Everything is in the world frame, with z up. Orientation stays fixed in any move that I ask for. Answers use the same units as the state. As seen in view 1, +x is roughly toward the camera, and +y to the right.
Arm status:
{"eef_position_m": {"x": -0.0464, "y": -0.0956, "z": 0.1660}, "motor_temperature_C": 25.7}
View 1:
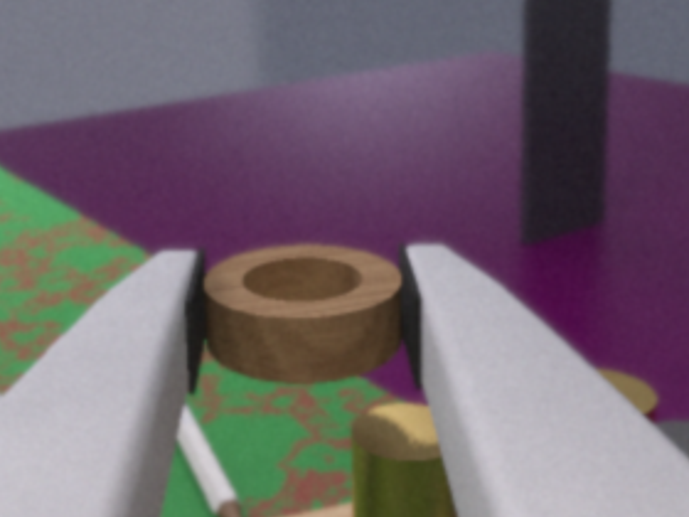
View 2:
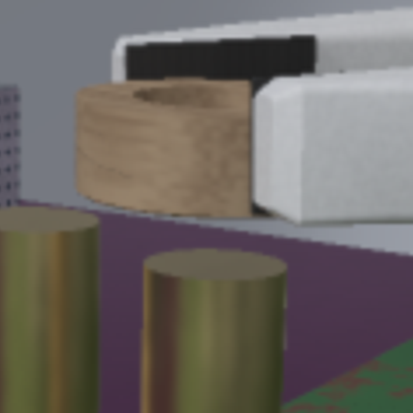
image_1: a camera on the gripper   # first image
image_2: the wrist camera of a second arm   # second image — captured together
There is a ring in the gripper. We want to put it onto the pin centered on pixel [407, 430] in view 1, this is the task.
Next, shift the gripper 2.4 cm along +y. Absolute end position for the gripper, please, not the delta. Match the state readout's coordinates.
{"x": -0.0464, "y": -0.0716, "z": 0.1660}

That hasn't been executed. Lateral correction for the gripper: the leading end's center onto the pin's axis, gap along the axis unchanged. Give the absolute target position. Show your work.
Now at {"x": -0.0464, "y": -0.0956, "z": 0.1660}
Move by {"x": 0.0074, "y": 0.0141, "z": 0.0000}
x: -0.0464 + 0.0074 = -0.0390
y: -0.0956 + 0.0141 = -0.0815
z: 0.1660 + 0.0000 = 0.1660
Answer: {"x": -0.0390, "y": -0.0815, "z": 0.1660}
